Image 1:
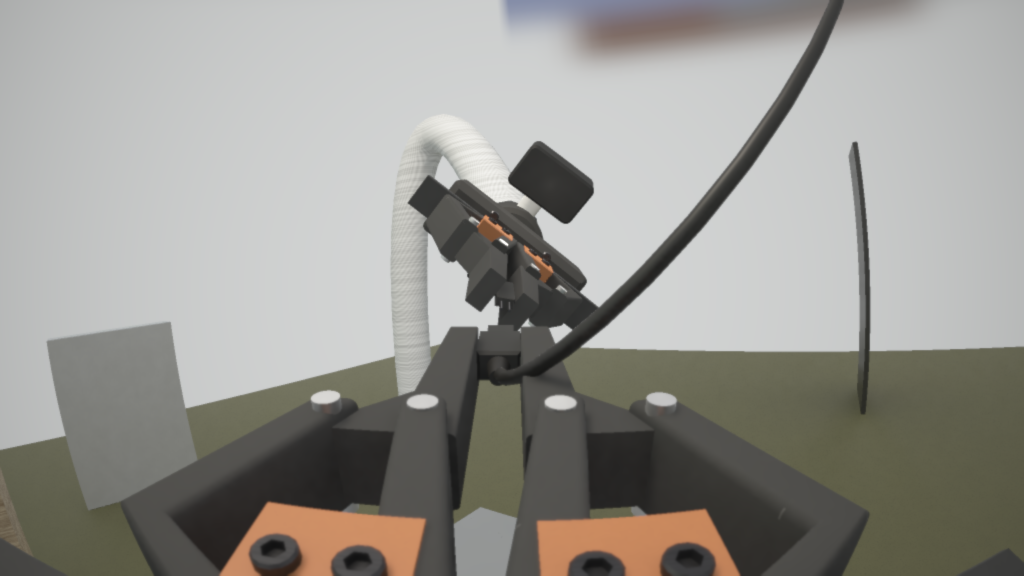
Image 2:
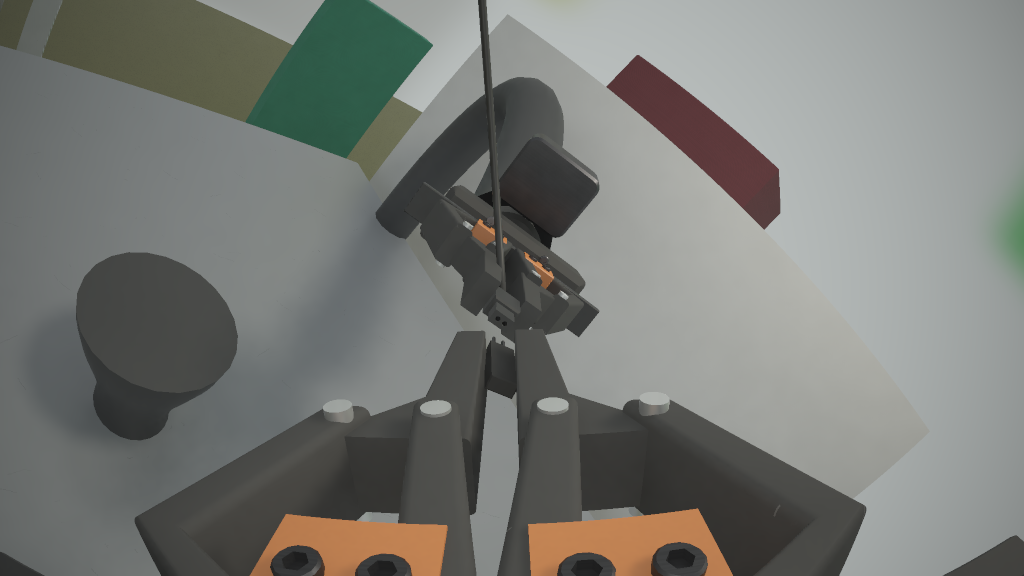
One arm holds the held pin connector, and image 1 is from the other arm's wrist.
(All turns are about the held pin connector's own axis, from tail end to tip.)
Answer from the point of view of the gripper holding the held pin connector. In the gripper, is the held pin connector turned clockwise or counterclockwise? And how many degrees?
27 deg clockwise
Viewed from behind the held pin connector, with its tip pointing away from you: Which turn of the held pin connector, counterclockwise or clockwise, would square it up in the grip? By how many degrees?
27 deg counterclockwise
